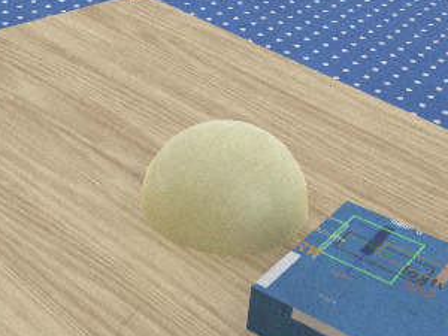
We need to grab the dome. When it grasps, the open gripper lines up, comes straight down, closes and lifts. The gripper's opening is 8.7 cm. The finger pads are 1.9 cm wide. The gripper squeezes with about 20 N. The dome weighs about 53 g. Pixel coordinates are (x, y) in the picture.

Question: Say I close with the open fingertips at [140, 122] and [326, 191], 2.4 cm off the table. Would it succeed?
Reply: No
